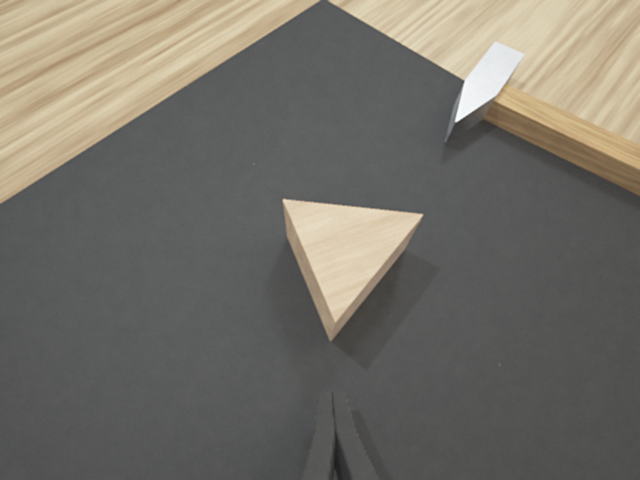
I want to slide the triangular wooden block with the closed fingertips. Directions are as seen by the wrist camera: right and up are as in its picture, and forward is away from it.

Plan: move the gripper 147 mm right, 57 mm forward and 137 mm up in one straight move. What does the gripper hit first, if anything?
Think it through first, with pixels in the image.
Path of the gripper's tip: [331, 410] to [571, 140]
Height above the table: 13 mm to 27 mm
Nothing is in the way.
Answer: Nothing
